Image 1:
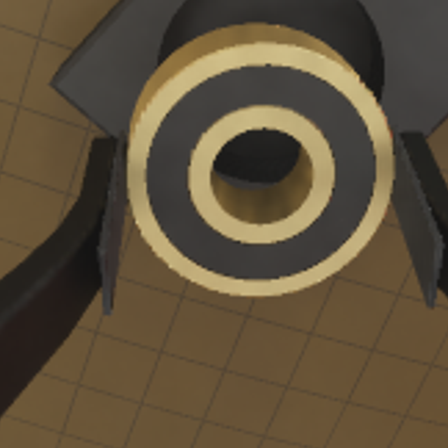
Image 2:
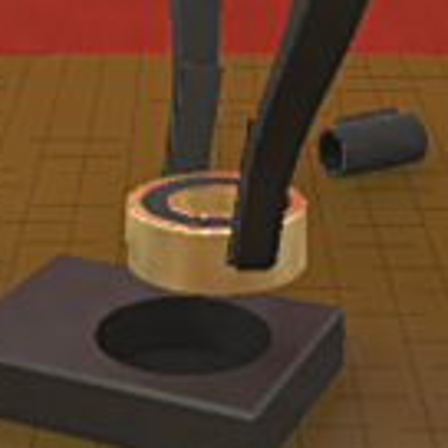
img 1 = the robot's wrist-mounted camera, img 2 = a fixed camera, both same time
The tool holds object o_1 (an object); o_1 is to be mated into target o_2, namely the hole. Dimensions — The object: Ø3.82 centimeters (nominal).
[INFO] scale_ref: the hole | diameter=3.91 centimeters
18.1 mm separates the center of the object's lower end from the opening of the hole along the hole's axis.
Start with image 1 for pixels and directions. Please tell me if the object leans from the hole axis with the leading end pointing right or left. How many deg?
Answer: 2 degrees left
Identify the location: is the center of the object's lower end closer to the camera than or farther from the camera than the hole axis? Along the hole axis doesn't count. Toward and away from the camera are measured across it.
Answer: Farther
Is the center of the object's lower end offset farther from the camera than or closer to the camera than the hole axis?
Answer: Farther
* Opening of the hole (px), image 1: [271, 76]
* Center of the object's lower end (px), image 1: [253, 146]
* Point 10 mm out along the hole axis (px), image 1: [275, 91]
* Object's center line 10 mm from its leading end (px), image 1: [259, 168]
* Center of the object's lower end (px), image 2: [216, 259]
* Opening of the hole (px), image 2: [183, 334]
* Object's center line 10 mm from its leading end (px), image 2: [215, 215]
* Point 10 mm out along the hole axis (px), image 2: [183, 291]
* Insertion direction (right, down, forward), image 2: [0.02, 0.98, 0.21]
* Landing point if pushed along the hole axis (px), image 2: [216, 337]
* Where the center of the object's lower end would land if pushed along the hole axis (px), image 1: [248, 111]
